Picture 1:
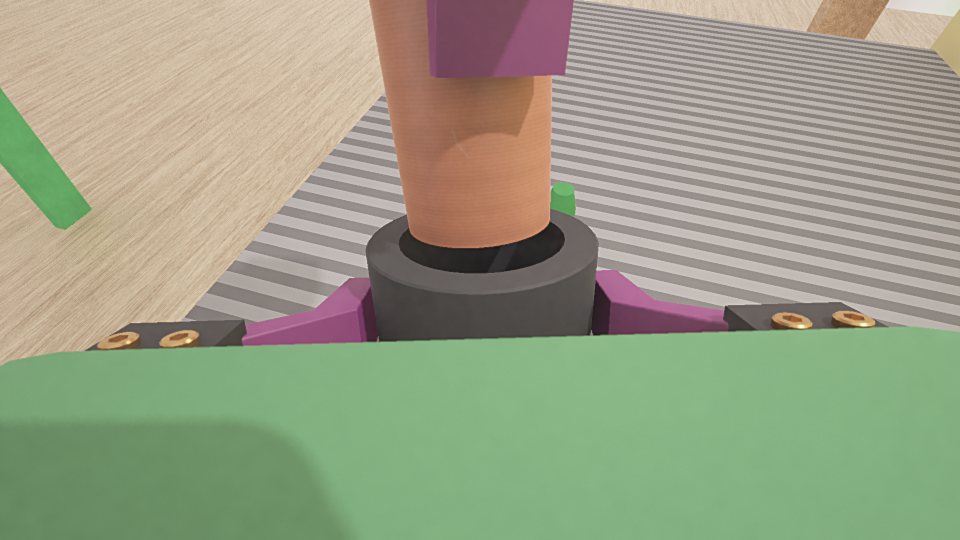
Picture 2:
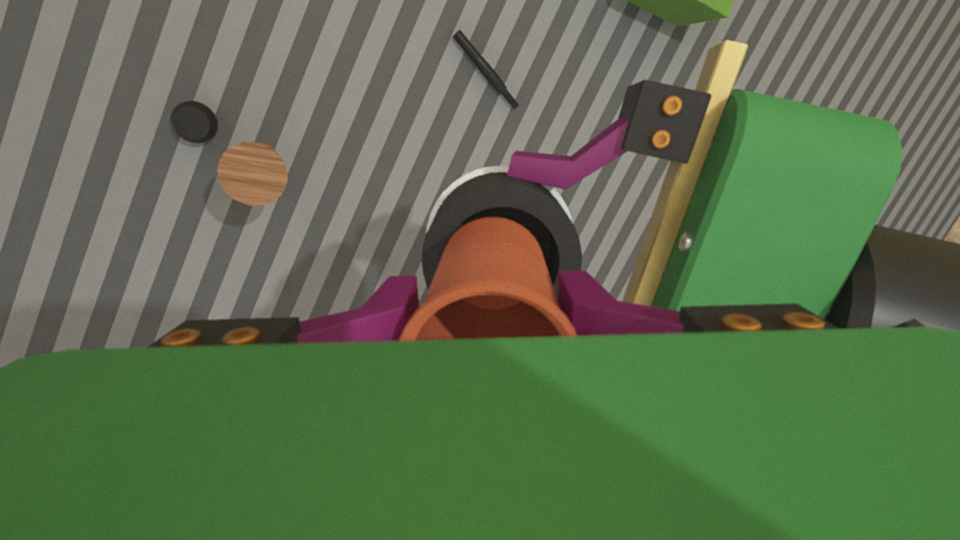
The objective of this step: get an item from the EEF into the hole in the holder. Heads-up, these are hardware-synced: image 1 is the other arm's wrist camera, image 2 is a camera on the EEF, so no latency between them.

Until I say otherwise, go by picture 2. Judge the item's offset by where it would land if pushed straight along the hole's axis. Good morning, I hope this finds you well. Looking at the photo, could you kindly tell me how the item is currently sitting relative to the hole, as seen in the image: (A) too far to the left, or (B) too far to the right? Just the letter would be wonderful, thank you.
A
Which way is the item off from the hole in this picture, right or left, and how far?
Left, 2 mm
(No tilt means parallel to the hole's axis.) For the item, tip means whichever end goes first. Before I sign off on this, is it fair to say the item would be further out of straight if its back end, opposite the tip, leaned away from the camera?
Yes
